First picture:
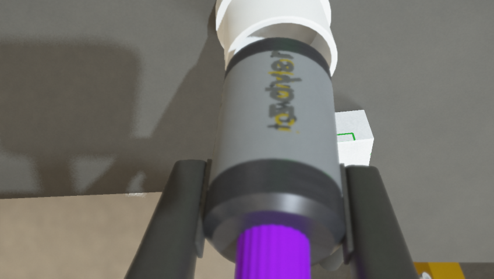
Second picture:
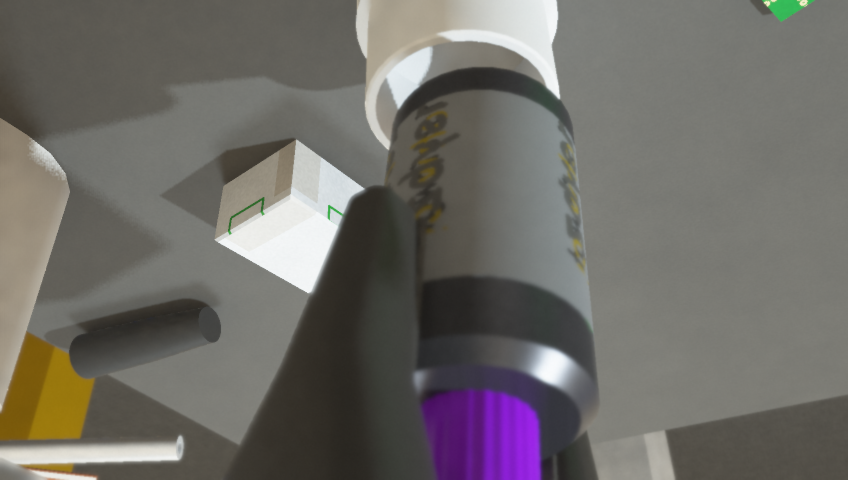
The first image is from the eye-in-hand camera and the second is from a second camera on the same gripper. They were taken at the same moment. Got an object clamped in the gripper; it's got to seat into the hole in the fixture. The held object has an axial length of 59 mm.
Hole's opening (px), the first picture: (281, 66)
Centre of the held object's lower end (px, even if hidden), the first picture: (277, 76)
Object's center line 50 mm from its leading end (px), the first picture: (272, 261)
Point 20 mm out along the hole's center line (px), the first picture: (291, 118)
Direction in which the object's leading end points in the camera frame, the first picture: [0.06, -0.74, 0.67]
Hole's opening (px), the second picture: (462, 109)
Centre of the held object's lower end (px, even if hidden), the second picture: (481, 133)
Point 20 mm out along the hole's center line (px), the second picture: (469, 210)
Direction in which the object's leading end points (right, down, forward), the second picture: [0.06, -0.74, 0.67]
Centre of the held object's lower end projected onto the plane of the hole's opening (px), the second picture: (477, 88)
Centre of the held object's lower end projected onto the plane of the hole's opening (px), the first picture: (273, 53)
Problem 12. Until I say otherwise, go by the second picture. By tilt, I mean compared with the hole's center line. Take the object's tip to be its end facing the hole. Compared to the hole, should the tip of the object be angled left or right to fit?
Left.
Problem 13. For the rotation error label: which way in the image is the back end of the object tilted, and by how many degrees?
Left, 4°
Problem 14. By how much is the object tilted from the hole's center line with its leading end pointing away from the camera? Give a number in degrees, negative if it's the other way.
6
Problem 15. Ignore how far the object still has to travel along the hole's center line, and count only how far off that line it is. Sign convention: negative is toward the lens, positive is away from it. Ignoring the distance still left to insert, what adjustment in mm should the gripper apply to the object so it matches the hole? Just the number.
4.1
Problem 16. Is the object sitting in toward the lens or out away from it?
in
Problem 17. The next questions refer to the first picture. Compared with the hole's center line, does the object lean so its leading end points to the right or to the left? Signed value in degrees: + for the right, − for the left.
7
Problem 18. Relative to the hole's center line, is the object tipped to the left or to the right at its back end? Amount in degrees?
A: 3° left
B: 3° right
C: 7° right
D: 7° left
D
